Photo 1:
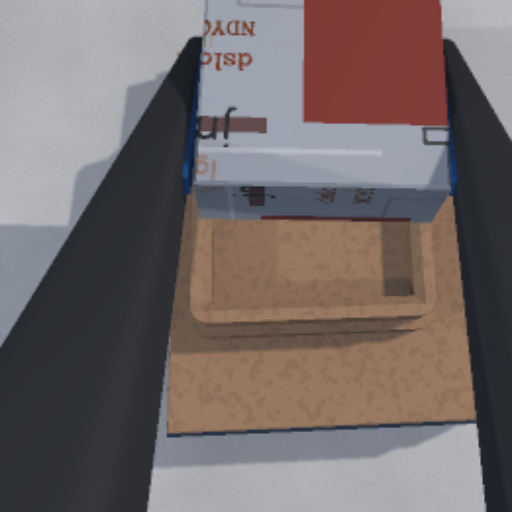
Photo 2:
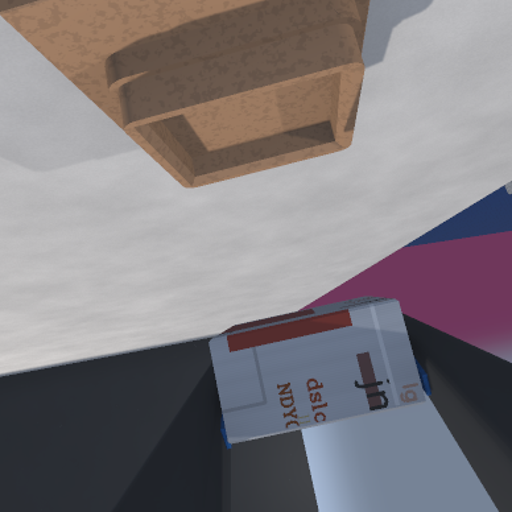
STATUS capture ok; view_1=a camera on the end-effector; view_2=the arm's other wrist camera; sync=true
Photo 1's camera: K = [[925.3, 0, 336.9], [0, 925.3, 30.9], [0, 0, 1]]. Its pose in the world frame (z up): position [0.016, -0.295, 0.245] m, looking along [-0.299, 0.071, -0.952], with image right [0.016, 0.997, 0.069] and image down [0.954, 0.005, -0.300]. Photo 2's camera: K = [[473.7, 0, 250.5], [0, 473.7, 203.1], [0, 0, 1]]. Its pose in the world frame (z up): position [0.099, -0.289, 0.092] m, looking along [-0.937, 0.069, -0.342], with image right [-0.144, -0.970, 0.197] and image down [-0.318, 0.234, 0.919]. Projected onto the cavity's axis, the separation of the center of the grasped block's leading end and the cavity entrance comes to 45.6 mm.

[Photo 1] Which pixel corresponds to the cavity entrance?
[311, 196]
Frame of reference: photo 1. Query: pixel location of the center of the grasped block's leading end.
[317, 113]
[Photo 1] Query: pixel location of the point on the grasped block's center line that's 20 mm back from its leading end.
[323, 68]
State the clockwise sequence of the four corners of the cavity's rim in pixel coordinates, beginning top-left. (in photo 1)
[213, 104], [402, 100], [415, 294], [210, 301]
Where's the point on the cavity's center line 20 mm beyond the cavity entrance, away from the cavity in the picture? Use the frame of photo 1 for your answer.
[315, 174]
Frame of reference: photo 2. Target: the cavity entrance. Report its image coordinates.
[256, 139]
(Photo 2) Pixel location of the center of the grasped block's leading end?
[300, 314]
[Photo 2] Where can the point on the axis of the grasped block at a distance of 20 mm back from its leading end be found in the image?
[320, 398]
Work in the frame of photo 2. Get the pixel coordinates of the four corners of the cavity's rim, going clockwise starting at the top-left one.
[145, 128], [344, 75], [337, 147], [196, 182]
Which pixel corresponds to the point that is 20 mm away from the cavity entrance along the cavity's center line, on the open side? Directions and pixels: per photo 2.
[273, 211]
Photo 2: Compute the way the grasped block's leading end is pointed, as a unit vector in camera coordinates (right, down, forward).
[-0.21, -0.96, 0.19]
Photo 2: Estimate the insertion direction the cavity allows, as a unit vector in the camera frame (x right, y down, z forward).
[-0.21, -0.94, 0.25]
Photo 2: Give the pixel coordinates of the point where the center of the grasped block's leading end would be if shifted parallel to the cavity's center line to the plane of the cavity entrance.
[260, 145]
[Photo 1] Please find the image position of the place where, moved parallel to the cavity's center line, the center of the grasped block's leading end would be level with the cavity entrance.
[308, 174]
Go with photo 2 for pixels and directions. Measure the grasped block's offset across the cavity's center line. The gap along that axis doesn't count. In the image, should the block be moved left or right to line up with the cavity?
Left
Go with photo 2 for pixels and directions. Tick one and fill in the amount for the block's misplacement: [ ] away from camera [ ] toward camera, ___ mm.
Away from camera, 4.9 mm
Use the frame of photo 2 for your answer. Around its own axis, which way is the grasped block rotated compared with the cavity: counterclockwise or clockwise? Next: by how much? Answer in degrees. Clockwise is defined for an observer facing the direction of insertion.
clockwise, 2°
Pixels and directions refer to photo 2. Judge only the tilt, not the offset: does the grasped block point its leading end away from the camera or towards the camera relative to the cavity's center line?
towards
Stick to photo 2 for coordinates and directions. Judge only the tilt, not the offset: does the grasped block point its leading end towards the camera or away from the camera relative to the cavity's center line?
towards
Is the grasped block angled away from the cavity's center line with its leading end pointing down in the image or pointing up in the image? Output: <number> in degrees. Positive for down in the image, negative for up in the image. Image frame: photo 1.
4
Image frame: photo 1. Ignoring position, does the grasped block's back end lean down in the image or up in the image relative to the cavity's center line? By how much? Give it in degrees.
up, 4°
